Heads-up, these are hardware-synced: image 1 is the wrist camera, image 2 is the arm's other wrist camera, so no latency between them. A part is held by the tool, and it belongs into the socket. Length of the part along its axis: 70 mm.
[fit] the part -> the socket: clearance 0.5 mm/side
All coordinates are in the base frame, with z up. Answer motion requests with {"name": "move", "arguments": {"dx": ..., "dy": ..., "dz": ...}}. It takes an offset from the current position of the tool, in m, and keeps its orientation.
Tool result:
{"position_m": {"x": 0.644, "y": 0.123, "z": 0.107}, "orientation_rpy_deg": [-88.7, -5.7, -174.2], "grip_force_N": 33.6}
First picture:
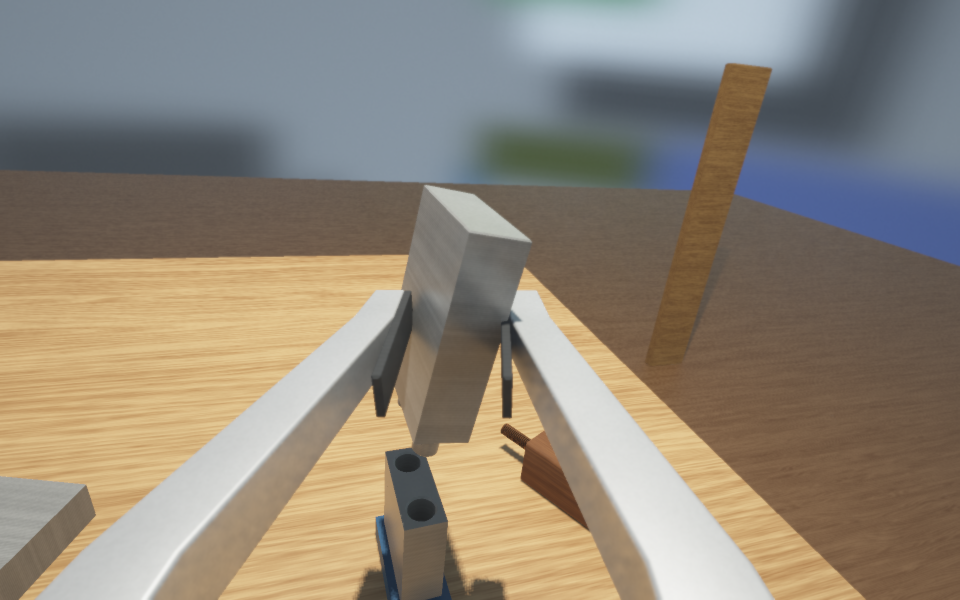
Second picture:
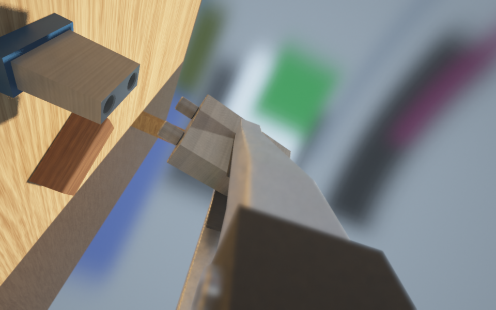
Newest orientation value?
[-88.7, -5.7, -174.2]

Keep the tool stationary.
{"name": "move", "arguments": {"dx": 0.000, "dy": 0.000, "dz": 0.000}}
